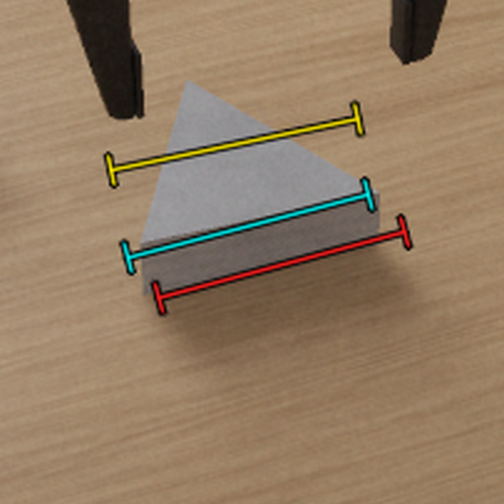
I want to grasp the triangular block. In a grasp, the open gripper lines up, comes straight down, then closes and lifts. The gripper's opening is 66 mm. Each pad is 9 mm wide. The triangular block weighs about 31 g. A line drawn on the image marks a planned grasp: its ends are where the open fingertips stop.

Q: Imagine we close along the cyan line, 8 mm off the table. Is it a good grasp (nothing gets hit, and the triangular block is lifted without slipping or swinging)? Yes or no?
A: Yes
